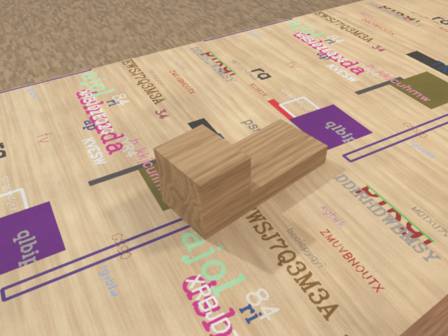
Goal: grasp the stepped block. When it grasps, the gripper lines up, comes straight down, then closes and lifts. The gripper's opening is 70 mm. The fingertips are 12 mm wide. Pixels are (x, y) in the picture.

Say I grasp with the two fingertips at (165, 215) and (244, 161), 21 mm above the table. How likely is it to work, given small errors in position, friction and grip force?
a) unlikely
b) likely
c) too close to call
b
